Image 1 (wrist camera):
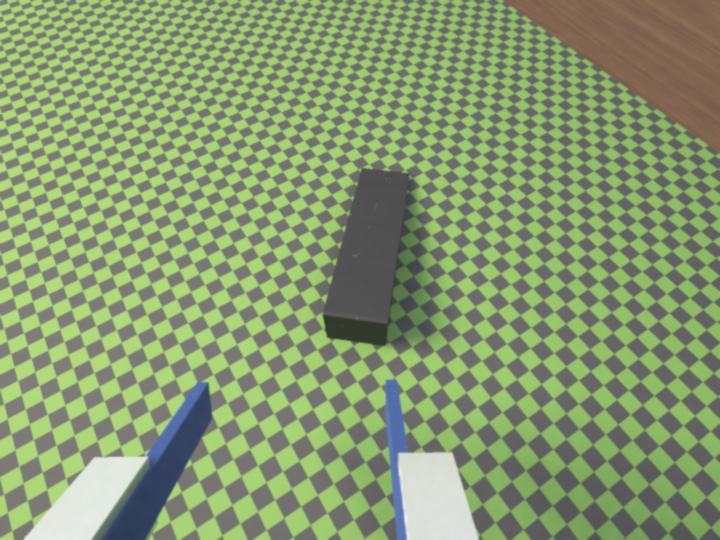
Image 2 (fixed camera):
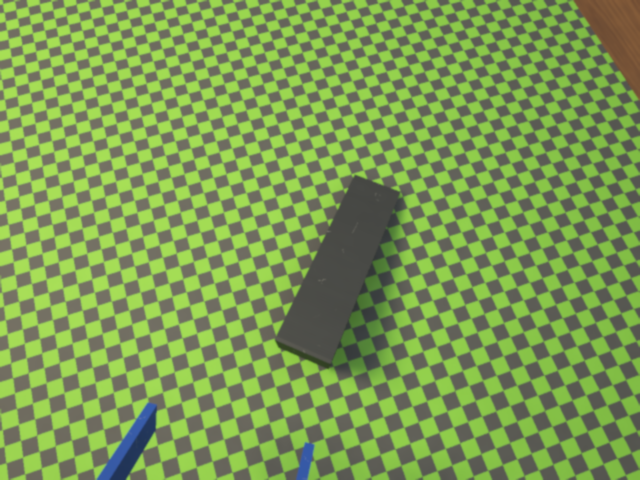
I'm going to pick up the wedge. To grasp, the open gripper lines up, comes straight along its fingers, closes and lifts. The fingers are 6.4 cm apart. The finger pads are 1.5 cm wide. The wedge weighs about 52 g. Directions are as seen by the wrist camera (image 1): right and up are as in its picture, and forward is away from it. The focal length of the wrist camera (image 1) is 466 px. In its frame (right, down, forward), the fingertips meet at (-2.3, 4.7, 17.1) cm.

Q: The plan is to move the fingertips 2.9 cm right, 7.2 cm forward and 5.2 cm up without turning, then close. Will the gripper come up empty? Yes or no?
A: No

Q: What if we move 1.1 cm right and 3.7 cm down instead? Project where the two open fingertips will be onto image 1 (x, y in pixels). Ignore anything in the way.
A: (242, 498) and (415, 495)

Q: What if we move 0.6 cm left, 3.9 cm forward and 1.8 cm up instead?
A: (225, 336) and (366, 333)

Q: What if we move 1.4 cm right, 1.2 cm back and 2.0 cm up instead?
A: (240, 351) and (426, 348)
